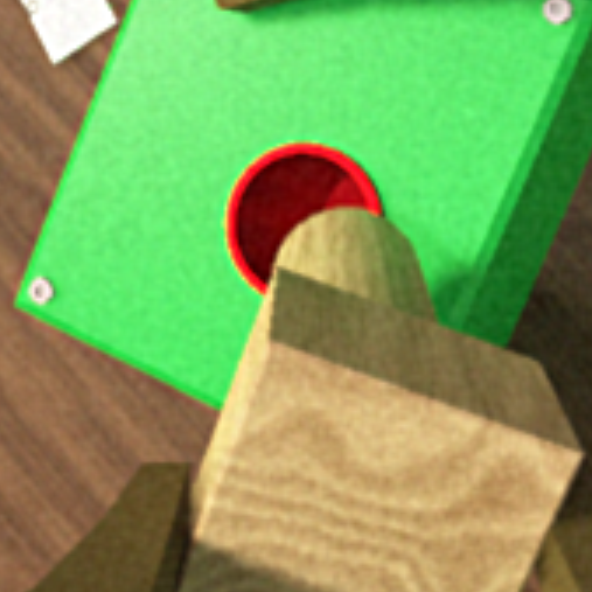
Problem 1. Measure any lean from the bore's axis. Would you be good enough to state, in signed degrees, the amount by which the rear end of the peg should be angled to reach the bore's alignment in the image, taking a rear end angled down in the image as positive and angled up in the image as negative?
-11°
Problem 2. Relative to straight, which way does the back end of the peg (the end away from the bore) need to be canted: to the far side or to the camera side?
Far side
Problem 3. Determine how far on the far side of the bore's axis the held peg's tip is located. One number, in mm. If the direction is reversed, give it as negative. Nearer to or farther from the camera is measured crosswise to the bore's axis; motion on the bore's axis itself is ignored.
-13.4
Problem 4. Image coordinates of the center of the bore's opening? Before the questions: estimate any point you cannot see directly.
(301,224)
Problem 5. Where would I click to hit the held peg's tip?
(347,278)
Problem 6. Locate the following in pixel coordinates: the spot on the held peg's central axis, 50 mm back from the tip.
(354,367)
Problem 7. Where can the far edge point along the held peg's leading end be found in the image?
(287,282)
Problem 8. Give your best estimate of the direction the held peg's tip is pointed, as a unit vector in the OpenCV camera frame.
[0.00, -0.30, 0.95]
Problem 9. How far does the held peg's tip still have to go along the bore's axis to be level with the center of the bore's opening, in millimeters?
17.1 mm
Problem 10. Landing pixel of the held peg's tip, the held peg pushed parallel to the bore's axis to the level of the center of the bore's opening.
(380,276)
